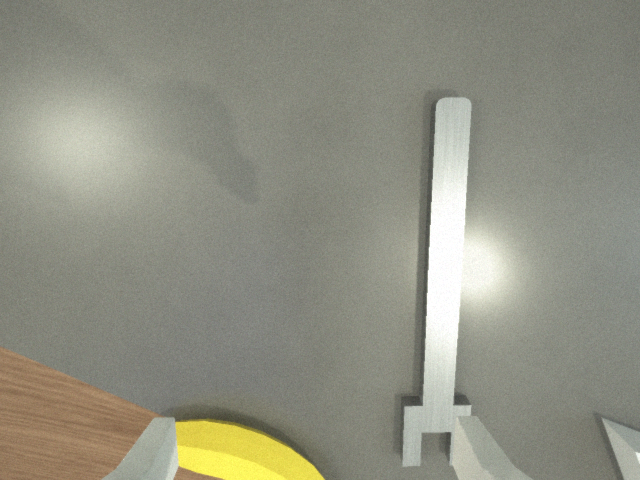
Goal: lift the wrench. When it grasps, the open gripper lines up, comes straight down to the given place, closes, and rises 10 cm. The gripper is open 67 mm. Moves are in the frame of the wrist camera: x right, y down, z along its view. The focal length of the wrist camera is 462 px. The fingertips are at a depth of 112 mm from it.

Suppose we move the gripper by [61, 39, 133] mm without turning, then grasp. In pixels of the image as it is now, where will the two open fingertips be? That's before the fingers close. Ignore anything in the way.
[370, 406] and [496, 405]

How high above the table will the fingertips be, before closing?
5 mm

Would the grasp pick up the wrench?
Yes

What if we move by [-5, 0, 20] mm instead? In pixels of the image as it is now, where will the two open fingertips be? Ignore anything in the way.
[183, 411] and [417, 409]

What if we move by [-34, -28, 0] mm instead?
[37, 325] and [315, 325]

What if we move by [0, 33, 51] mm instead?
[221, 471] and [411, 470]
